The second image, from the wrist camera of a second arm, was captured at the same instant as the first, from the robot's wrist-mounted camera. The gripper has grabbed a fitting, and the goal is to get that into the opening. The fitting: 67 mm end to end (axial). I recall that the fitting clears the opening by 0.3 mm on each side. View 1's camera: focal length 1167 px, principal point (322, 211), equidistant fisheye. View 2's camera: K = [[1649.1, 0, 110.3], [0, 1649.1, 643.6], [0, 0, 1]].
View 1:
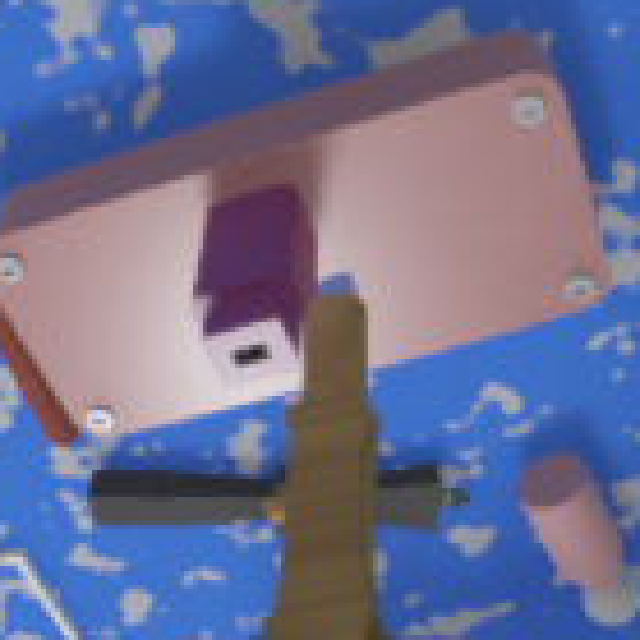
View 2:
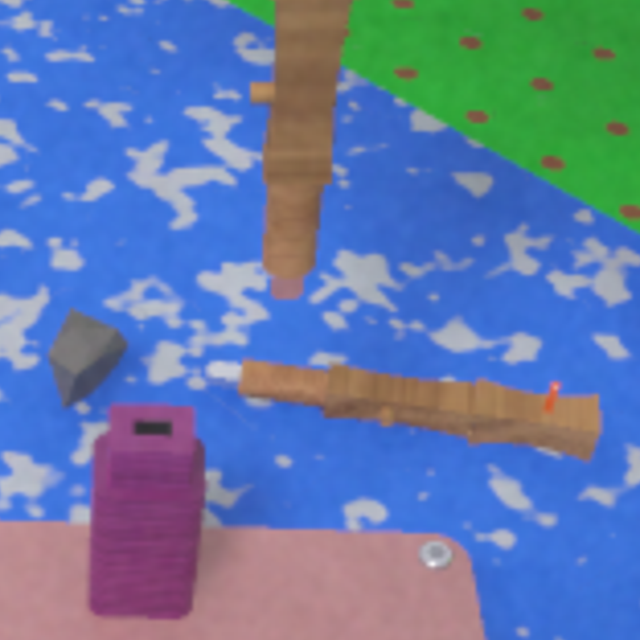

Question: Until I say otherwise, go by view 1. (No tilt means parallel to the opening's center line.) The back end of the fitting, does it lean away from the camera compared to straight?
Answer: Yes
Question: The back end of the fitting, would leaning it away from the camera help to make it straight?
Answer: No
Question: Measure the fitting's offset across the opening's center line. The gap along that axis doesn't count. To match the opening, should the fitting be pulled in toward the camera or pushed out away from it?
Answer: Pushed out
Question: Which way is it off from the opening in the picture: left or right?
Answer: Right
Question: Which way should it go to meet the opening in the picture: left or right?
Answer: Left
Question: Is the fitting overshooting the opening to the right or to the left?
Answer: right
